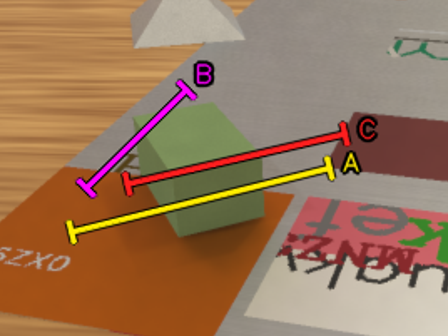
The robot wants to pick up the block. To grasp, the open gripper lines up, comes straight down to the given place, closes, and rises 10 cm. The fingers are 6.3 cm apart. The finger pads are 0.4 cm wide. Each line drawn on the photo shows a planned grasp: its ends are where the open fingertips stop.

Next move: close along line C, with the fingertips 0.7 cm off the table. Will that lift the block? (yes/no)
yes
